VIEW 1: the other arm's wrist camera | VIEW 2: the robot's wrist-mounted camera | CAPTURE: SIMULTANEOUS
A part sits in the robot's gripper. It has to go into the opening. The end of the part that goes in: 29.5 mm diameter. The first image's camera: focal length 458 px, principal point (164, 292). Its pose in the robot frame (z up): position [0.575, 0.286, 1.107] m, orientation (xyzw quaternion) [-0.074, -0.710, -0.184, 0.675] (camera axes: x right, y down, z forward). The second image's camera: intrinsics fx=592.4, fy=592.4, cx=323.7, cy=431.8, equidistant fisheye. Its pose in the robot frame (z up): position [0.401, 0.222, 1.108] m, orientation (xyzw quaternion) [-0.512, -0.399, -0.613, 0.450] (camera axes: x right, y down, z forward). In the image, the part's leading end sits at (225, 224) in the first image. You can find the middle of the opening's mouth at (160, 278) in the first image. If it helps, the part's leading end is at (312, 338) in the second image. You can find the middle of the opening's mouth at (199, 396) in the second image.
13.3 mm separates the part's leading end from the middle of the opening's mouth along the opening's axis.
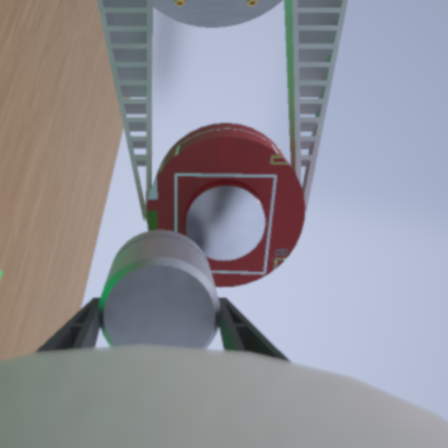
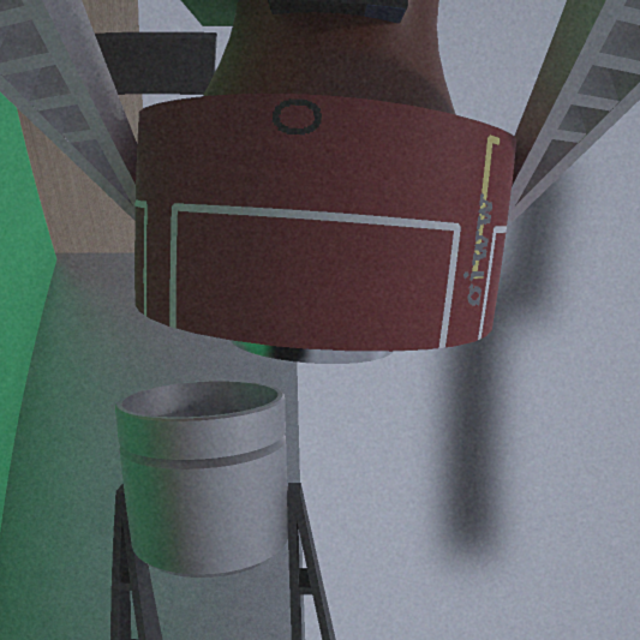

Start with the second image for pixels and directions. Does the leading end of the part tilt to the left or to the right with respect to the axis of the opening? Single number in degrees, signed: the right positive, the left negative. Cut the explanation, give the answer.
-3.6
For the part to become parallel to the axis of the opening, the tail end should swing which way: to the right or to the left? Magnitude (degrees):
3.6° left
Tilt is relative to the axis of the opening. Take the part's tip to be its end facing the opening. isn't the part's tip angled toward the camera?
no
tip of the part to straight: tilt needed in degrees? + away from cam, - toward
-8.3°
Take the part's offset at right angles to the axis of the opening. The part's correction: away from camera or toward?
Away from the camera.
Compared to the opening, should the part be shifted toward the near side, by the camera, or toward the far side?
Toward the far side, 18.4 mm.
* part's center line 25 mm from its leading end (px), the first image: (222, 202)
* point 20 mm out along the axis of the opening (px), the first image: (160, 261)
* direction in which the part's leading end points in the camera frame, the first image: [-0.08, 0.49, -0.87]
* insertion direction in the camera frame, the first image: [0.00, 0.37, -0.93]
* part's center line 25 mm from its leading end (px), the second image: (323, 187)
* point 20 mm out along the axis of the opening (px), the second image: (195, 296)
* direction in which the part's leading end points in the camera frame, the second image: [-0.07, 0.91, 0.41]
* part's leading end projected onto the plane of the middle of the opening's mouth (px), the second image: (312, 415)
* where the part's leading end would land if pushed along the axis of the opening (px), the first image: (230, 233)
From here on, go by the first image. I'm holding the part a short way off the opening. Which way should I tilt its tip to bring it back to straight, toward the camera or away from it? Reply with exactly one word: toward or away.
toward
